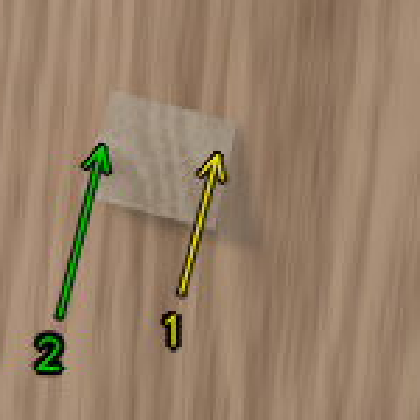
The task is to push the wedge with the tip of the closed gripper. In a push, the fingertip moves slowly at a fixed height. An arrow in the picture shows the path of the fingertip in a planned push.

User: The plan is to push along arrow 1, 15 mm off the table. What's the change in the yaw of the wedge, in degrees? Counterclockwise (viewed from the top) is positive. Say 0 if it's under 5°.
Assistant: 45
